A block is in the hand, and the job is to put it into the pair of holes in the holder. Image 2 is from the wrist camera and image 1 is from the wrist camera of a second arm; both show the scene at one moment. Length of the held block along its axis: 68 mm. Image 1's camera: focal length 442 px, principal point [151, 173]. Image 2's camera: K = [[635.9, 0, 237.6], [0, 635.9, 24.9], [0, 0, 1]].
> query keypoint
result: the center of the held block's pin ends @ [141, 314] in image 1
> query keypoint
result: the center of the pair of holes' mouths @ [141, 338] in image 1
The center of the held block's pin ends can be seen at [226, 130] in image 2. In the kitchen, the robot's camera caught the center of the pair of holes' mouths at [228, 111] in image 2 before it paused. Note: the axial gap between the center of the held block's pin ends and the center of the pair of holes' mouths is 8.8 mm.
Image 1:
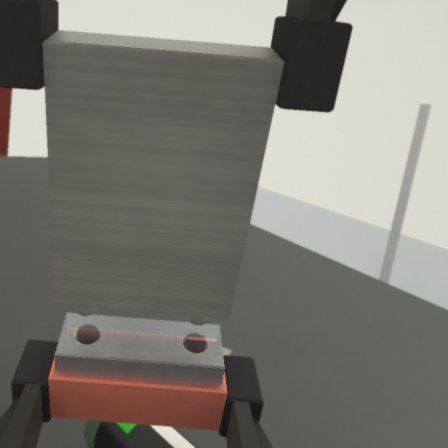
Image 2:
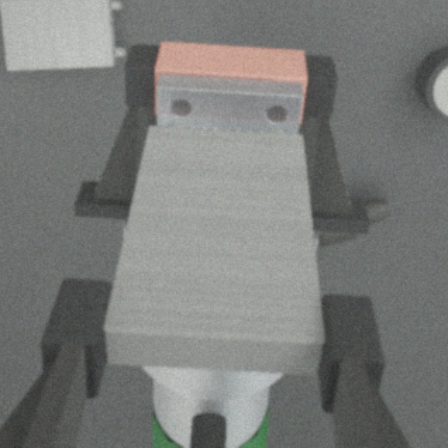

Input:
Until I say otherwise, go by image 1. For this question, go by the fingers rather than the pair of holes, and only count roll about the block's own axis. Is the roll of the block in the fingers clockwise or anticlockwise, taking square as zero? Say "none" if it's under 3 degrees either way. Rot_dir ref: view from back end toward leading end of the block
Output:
none
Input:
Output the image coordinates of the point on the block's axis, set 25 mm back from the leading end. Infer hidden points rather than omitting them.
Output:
[148, 235]
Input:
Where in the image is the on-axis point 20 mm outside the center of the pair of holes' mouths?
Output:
[145, 280]
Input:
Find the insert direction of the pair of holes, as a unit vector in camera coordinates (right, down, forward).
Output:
[-0.07, 0.88, 0.47]
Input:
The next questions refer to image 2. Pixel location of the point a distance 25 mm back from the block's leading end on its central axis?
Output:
[222, 193]
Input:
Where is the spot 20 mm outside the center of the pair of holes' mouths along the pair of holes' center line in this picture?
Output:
[226, 156]
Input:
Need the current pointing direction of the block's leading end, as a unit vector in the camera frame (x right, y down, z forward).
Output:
[0.02, -0.49, 0.87]
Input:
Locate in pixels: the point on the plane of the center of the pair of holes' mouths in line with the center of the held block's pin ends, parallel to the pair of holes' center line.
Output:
[227, 112]
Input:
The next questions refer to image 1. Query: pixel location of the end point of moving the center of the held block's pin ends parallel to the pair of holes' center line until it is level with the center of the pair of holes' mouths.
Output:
[139, 338]
